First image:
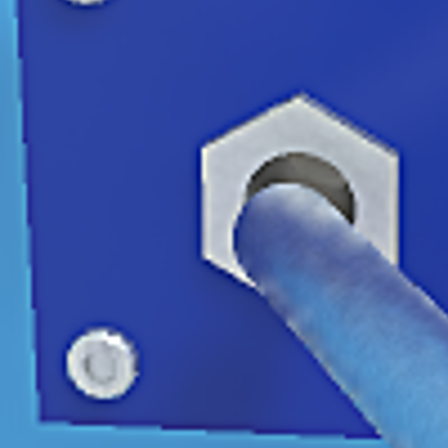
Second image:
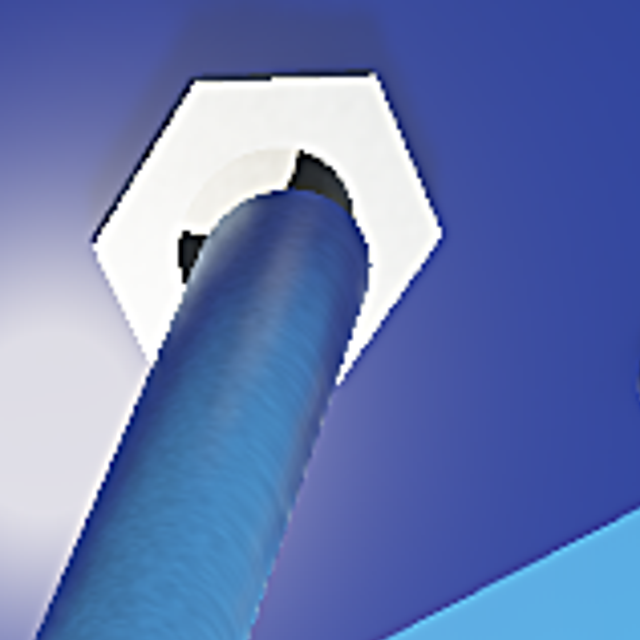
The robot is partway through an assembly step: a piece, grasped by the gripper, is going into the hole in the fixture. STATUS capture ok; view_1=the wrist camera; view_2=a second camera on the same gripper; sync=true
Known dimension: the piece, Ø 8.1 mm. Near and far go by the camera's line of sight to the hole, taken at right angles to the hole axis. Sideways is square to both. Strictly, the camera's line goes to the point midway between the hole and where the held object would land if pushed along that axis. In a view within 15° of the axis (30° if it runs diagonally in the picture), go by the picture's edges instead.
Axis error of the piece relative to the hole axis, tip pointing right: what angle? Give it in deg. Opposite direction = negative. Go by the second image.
21
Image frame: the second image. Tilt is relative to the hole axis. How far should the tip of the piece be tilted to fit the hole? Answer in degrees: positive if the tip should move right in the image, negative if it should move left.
-21°
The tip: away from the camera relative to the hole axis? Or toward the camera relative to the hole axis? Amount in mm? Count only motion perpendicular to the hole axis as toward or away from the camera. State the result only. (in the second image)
toward, 0.1 mm
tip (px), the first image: [286, 237]
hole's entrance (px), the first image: [299, 208]
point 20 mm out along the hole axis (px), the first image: [260, 291]
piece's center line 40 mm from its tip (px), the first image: [429, 390]
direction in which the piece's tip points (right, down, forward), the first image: [-0.31, -0.37, 0.87]
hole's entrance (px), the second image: [266, 240]
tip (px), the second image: [283, 273]
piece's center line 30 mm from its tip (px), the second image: [147, 625]
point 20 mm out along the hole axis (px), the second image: [323, 348]
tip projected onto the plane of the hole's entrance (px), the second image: [264, 238]
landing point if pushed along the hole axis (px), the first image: [299, 209]
